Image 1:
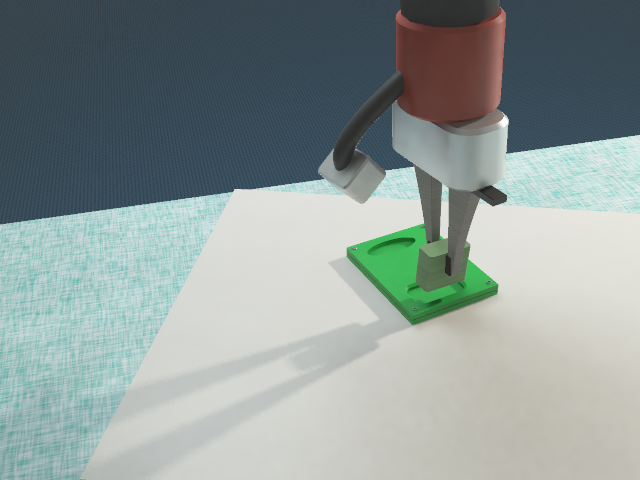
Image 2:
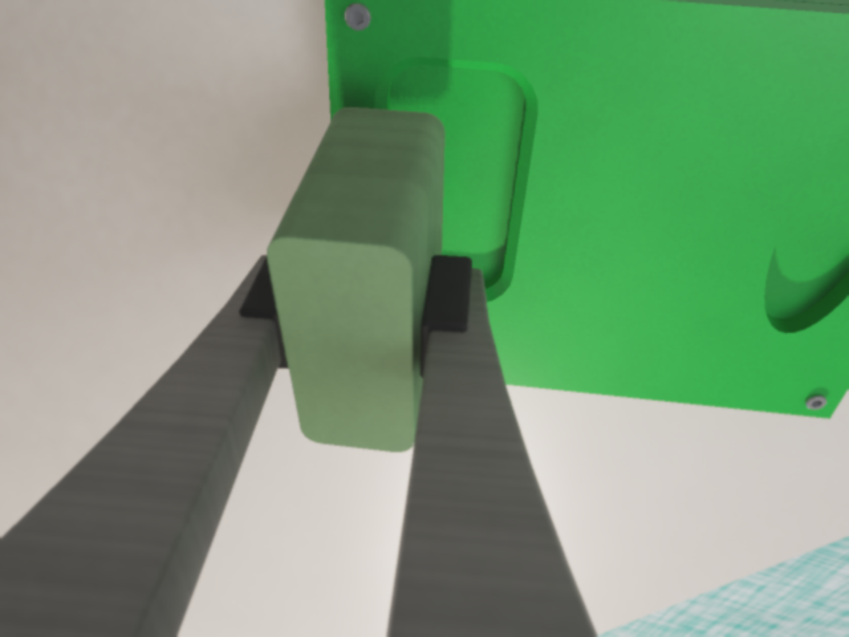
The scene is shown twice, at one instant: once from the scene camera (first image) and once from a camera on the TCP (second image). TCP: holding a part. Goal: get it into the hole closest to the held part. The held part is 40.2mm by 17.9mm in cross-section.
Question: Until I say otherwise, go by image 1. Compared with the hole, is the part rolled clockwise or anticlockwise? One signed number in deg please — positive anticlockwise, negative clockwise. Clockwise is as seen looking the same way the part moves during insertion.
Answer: 2
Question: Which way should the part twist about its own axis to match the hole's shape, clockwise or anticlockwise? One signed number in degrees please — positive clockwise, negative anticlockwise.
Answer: 2
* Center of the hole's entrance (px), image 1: (435, 287)
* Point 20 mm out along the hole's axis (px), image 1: (436, 267)
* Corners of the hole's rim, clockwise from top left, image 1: (404, 288), (450, 272), (467, 286), (419, 303)
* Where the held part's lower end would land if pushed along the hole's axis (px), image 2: (402, 180)
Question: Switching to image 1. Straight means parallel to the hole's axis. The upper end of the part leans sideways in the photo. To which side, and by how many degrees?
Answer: Right, 4°
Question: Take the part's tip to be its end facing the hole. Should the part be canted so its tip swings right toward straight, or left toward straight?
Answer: Right
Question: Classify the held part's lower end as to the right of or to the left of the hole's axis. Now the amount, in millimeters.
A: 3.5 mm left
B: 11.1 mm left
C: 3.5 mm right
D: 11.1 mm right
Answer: C
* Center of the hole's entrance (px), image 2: (449, 195)
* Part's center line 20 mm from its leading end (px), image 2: (368, 294)
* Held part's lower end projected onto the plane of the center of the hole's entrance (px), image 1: (439, 293)
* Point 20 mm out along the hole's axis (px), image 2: (439, 255)
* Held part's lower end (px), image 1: (440, 280)
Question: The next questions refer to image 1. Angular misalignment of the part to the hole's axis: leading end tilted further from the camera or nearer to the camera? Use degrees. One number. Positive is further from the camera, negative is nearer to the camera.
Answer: -1
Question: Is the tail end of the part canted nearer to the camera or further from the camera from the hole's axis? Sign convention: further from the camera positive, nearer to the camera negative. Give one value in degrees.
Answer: 1
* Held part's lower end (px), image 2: (391, 219)
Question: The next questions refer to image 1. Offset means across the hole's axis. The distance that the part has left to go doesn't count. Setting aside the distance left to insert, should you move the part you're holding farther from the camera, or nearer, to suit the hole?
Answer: Farther
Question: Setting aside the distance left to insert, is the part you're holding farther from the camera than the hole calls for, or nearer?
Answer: Nearer
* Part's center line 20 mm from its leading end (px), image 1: (443, 260)
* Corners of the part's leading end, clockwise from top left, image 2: (330, 105), (445, 113), (440, 311), (348, 302)
